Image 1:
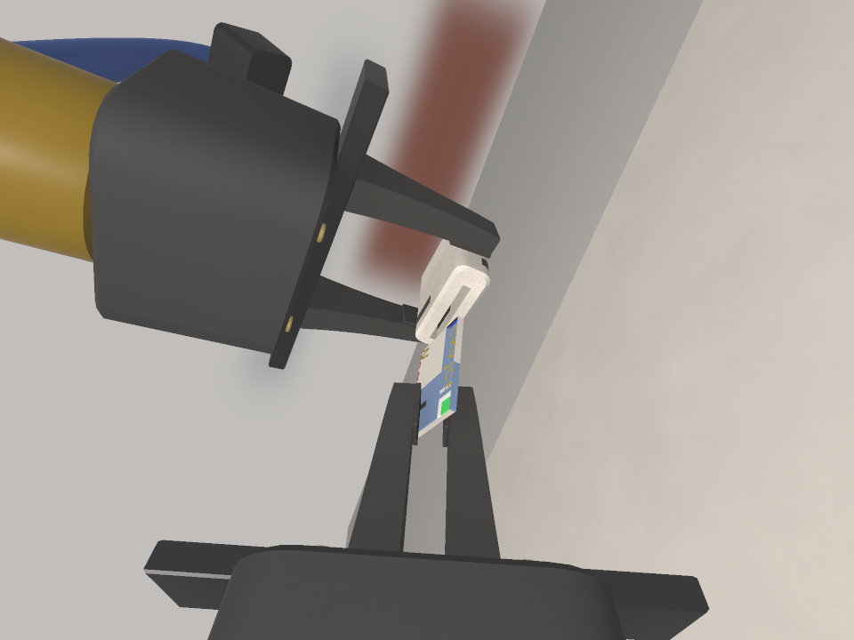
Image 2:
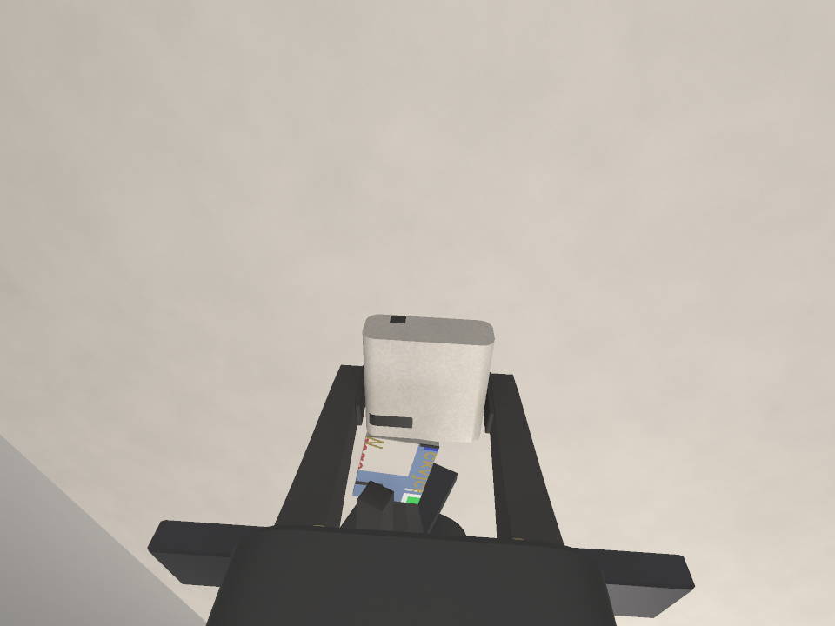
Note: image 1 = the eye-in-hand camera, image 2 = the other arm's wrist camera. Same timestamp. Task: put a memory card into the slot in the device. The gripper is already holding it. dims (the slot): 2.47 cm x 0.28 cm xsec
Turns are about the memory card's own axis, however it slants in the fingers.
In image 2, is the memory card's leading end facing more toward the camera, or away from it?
toward
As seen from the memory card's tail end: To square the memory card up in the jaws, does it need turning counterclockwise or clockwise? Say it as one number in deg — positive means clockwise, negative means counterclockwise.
-27
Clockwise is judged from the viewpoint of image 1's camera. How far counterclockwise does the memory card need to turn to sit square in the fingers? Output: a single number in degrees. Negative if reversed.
27
